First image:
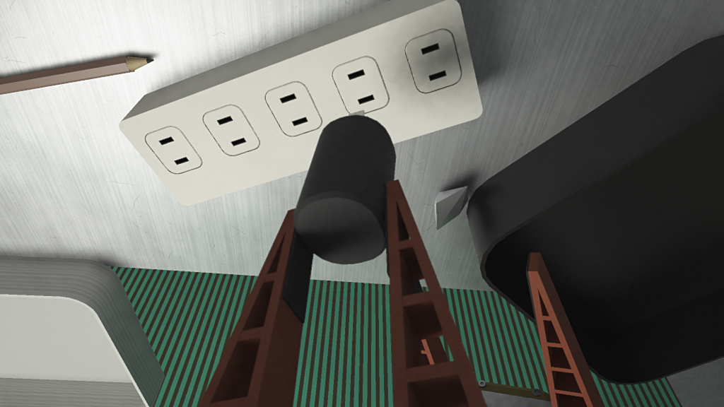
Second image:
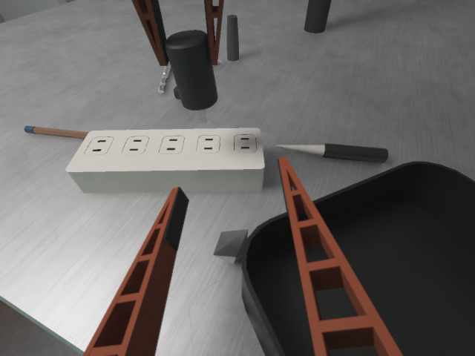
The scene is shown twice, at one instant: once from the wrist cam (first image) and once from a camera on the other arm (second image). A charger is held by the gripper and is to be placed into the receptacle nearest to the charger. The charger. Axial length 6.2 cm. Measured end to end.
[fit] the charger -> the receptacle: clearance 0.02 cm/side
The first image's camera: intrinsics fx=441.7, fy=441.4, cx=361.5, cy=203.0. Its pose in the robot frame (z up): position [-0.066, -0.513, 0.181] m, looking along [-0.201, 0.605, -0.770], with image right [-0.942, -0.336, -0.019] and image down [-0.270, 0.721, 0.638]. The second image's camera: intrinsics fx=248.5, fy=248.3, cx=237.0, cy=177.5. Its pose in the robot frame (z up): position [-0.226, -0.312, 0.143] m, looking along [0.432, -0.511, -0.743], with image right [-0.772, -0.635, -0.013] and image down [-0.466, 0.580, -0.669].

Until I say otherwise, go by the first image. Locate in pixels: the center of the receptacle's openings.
[361, 87]
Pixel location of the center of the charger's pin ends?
[362, 126]
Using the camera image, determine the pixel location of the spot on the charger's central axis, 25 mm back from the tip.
[355, 162]
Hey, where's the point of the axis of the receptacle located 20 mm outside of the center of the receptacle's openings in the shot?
[360, 108]
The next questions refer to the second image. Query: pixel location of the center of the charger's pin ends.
[204, 118]
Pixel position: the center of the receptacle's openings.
[208, 143]
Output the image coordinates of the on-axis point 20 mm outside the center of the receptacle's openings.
[206, 126]
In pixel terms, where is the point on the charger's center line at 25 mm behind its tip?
[198, 90]
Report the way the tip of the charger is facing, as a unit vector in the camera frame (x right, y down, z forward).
[0.10, 0.67, 0.73]
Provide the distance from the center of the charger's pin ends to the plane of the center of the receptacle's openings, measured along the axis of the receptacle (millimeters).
30 mm
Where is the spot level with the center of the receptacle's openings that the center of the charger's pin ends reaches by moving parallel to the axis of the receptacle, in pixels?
[208, 146]
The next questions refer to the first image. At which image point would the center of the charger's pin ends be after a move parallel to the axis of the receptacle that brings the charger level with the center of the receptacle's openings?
[363, 93]
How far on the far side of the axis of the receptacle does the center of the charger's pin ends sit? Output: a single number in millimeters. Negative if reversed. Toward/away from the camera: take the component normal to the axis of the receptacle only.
+3
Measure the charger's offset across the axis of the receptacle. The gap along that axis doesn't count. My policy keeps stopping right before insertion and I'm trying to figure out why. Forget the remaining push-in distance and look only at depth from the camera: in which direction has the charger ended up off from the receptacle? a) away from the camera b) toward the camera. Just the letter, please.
a
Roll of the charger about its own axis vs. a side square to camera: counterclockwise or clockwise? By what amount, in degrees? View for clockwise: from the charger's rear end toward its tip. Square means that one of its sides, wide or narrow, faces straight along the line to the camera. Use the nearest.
Counterclockwise, 30°
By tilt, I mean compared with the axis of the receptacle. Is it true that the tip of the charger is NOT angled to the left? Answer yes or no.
yes
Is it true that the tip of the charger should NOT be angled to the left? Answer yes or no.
no
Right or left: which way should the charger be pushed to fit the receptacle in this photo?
It should be pushed to the left.
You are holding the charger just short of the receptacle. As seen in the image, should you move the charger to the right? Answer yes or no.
No
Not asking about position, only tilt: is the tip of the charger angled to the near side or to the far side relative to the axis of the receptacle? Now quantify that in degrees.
Near side, 1°
